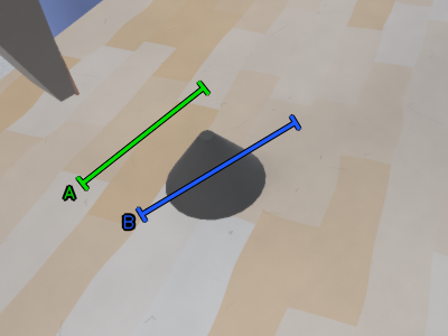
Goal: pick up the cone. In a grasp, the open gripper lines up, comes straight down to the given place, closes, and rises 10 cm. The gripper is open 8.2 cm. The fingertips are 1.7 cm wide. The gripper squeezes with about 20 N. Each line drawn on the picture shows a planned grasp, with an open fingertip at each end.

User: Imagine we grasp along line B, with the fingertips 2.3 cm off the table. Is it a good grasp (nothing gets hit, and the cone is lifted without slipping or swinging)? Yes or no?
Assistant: No
